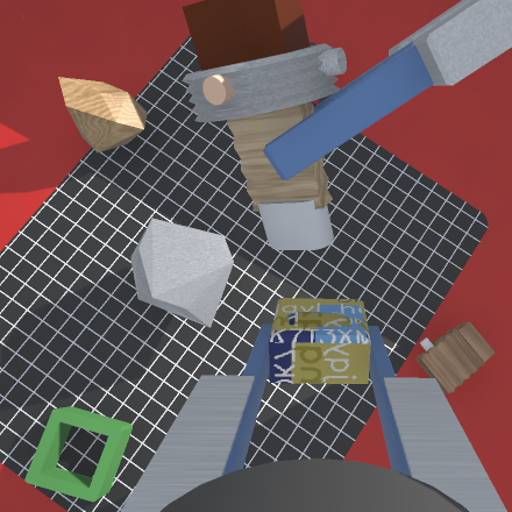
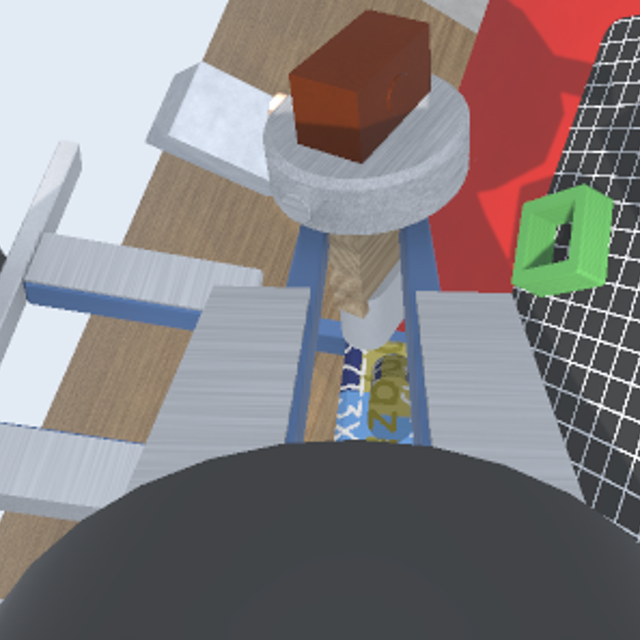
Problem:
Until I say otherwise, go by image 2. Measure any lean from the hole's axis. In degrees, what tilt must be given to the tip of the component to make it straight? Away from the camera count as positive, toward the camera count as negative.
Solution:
+12.8°
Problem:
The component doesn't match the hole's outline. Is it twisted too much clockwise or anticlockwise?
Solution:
clockwise
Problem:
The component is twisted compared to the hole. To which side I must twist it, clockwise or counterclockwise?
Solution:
Counterclockwise
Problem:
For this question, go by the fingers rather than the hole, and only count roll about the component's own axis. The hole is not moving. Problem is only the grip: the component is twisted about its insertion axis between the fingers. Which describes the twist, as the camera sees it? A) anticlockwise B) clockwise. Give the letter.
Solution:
B
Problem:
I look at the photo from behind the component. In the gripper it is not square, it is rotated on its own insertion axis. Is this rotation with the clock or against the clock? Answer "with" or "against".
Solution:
with
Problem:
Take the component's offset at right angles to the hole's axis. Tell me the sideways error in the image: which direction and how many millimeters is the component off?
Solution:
Left, 4.7 mm
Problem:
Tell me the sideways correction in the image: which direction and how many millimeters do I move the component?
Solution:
Right, 4.7 mm
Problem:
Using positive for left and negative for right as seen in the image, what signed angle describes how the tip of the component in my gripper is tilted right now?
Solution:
-5.6°
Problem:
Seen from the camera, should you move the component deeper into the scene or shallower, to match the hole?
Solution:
Shallower
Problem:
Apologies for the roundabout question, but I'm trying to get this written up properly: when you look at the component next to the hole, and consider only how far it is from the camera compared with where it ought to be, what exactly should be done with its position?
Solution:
Move it closer to the camera
